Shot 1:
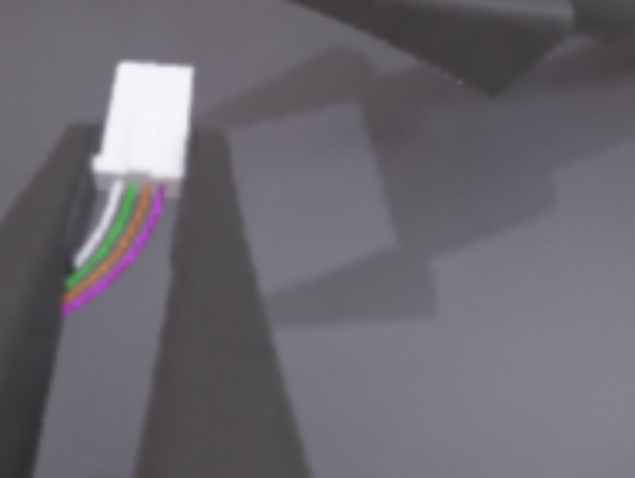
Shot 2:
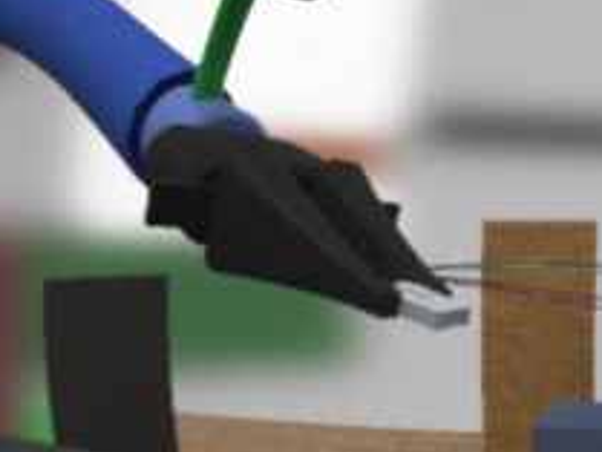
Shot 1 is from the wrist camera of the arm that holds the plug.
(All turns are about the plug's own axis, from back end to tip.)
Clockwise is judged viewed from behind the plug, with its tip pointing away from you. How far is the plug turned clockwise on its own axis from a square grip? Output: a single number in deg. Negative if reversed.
5.5

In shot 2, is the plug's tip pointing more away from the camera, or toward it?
toward
